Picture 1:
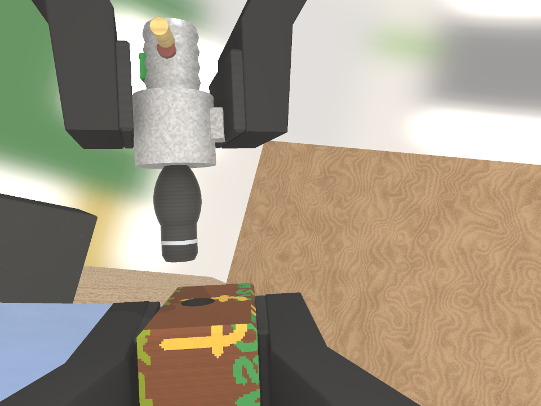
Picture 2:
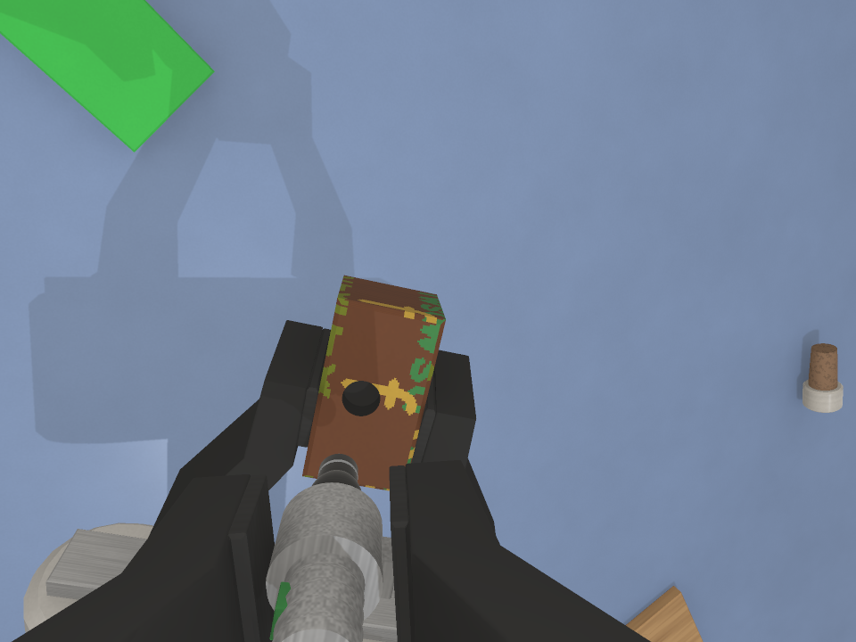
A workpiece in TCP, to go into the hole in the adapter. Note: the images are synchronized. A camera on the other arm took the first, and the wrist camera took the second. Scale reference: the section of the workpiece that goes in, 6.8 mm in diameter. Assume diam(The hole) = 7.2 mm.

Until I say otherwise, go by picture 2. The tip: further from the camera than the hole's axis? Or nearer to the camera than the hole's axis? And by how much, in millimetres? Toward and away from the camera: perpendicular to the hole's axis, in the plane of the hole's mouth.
Further, 9 mm
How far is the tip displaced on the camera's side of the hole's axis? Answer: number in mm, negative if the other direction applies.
-9
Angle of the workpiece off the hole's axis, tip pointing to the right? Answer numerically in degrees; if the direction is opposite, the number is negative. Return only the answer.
0
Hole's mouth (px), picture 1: [197, 302]
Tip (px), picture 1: [180, 259]
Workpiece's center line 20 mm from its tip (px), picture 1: [175, 156]
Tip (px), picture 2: [339, 468]
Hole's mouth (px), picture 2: [361, 398]
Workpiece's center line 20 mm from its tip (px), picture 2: [330, 535]
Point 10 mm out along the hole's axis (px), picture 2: [359, 420]
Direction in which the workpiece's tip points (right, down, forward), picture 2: [-0.08, -0.28, 0.96]
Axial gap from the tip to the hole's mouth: 11 mm
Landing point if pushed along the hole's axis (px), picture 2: [342, 441]
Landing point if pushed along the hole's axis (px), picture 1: [182, 314]
